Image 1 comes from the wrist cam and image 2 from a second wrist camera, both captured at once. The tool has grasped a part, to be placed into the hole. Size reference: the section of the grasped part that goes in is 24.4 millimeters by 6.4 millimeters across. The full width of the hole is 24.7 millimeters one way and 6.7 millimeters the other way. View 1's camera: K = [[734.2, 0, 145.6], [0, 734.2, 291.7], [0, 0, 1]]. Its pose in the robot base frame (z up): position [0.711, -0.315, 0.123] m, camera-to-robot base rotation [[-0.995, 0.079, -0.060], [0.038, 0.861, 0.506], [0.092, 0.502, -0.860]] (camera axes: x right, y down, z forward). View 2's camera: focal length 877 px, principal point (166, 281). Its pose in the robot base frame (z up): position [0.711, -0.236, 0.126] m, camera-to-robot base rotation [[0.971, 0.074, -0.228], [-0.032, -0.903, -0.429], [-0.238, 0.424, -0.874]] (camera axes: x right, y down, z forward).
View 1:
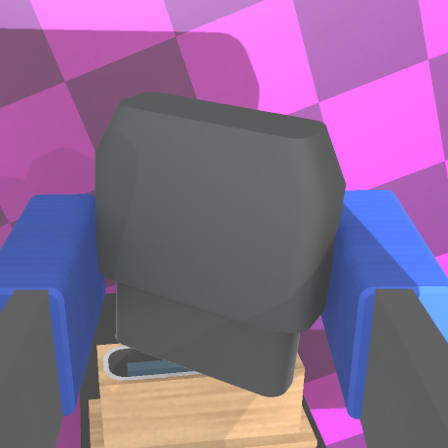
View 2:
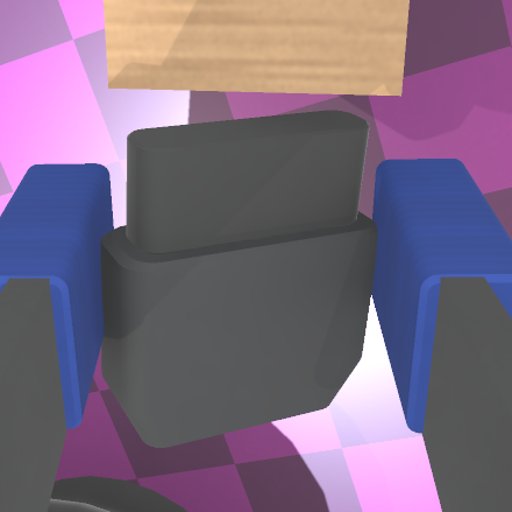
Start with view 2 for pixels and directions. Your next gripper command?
Tilt the part's back end 4° to the right, pivoting on its leading end. Twist it 37° anticlockwise, as seen from its back end. Shift the part 5 mm away from the viewer. Then slide it straight in.
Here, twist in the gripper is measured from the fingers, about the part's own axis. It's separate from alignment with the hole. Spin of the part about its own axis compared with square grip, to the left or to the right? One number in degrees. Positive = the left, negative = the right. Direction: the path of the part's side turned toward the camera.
-27
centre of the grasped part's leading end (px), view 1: (200, 358)
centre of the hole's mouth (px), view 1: (197, 356)
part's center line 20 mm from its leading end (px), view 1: (211, 216)
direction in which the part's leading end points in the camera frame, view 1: [-0.03, 0.87, 0.49]
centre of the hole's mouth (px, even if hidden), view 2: (256, 80)
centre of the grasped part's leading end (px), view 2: (252, 127)
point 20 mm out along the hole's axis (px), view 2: (254, 265)
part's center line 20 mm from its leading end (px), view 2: (238, 312)
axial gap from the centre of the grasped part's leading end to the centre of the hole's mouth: 3 mm
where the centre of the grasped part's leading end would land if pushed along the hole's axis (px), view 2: (252, 92)
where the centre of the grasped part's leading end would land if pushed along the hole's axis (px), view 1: (200, 378)
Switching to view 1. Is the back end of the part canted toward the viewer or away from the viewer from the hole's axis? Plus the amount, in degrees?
1° away
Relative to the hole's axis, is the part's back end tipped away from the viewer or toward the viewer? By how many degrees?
1° away
